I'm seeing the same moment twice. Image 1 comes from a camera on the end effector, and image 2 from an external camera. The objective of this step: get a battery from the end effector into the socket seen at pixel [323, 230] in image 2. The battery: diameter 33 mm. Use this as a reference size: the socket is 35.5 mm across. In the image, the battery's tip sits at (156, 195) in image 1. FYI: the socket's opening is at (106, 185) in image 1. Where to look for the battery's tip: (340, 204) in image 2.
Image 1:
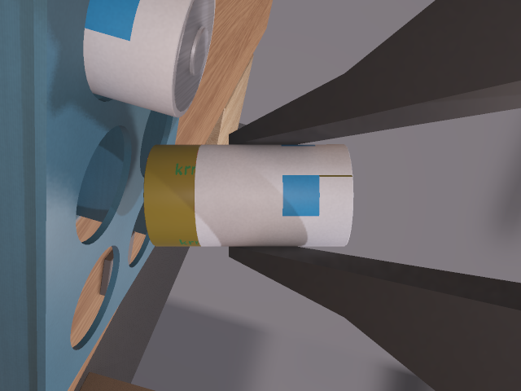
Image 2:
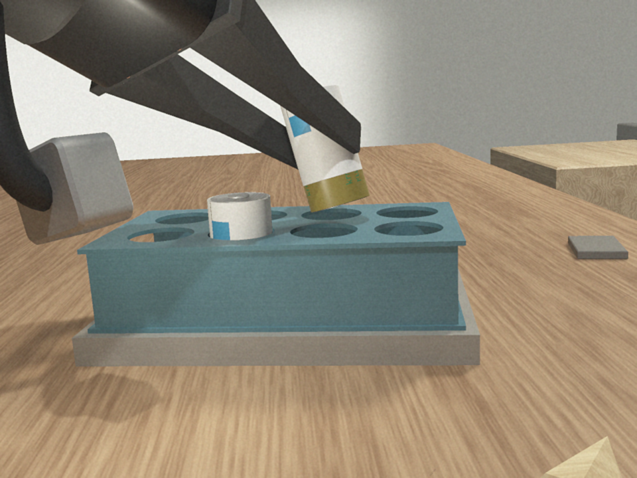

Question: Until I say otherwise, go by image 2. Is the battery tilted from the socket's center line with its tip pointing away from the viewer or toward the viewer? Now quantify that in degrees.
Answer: Toward, 8.8 deg

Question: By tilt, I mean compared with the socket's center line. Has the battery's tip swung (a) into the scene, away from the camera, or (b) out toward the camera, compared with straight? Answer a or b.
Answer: b

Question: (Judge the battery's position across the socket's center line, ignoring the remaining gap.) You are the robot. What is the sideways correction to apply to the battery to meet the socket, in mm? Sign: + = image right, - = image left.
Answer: -9 mm

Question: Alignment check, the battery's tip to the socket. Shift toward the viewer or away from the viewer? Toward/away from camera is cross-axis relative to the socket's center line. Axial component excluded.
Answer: Toward

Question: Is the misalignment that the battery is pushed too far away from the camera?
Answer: Yes

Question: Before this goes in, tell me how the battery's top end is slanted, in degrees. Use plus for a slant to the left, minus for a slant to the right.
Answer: +13.5°

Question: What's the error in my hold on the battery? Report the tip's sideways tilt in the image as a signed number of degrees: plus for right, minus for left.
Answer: 13.5°
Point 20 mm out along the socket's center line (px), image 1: (173, 204)
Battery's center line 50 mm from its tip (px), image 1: (310, 195)
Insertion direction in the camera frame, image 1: [-0.96, -0.28, 0.00]
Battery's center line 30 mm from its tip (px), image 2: (325, 150)
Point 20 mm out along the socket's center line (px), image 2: (321, 192)
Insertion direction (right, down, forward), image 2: [0.05, 0.97, 0.22]
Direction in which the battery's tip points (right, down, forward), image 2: [0.28, 0.96, 0.07]
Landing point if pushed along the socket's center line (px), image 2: (341, 224)
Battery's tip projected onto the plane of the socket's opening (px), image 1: (124, 186)

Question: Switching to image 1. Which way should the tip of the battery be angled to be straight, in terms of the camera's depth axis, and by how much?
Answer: Toward the camera, 1.8°
